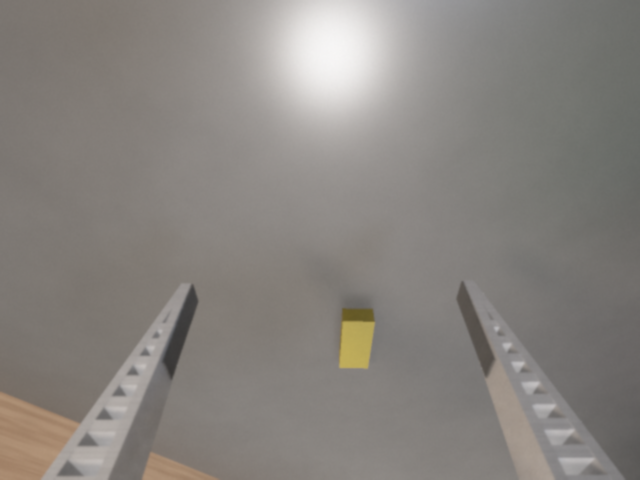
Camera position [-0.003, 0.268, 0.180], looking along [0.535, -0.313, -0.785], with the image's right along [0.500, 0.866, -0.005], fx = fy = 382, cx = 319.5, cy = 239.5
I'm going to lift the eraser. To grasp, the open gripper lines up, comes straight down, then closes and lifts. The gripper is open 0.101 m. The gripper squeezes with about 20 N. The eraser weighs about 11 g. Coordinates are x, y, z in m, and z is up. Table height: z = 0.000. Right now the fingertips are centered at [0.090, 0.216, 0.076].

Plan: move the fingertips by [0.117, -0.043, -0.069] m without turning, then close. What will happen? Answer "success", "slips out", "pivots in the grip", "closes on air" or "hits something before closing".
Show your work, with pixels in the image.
Open fingertips: [284, 341] and [423, 340]
Their height above the table: 0.007 m
Way in: clear.
The fingers overlap it by 0.004 m from their tips.
Width at the pads: 0.021 m
Once gripped, the pads press on it head-on.
Weight: about 11 g
Center of mass: [355, 339], 0.000 m horizontally from the middle of where it's gripped
The pads can hold that.
Answer: success

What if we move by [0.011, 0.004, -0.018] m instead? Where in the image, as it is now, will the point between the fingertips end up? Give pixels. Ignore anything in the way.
[346, 274]

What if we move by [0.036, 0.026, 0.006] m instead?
[428, 334]
